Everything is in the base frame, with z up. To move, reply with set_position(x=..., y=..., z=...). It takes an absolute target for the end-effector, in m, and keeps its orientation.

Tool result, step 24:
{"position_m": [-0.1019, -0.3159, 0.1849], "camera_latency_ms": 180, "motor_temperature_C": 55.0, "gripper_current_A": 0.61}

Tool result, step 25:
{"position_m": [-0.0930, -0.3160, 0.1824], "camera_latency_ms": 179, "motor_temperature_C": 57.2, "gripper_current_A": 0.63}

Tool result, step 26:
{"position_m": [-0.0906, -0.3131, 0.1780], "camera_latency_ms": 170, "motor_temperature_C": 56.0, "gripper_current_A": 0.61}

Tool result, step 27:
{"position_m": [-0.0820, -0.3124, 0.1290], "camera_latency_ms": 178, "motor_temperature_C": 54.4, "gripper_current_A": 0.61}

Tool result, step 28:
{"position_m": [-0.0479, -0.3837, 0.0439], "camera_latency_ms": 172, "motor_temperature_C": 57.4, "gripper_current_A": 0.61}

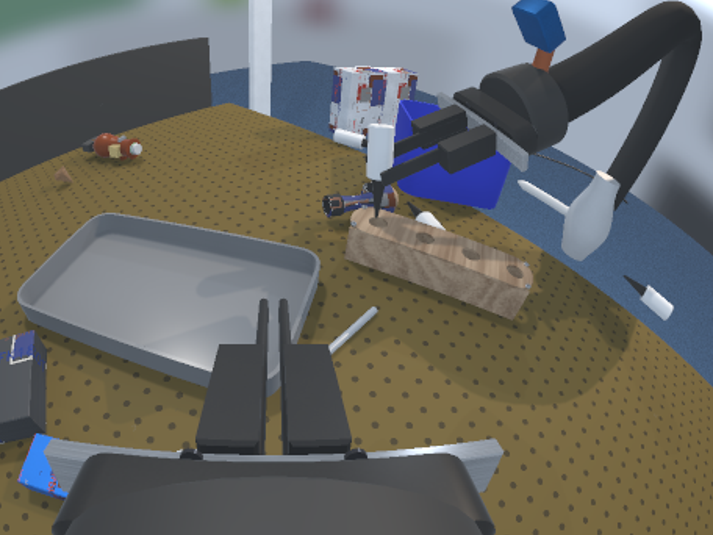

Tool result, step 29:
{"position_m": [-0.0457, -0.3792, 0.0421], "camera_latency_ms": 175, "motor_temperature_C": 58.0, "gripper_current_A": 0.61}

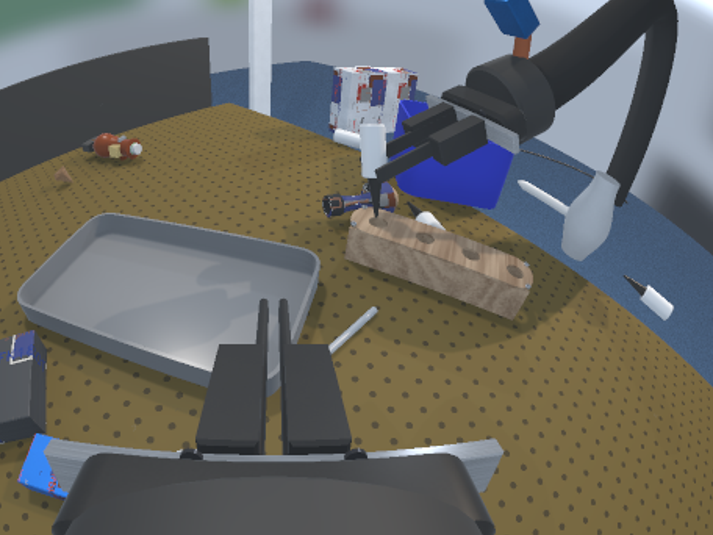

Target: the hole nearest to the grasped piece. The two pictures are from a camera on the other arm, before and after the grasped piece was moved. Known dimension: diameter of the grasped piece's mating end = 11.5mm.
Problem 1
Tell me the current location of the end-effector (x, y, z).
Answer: [-0.0457, -0.3792, 0.0421]
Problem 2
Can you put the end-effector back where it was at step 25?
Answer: set_position(x=-0.0930, y=-0.3160, z=0.1824)
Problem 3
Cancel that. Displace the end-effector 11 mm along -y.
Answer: set_position(x=-0.0457, y=-0.3902, z=0.0421)
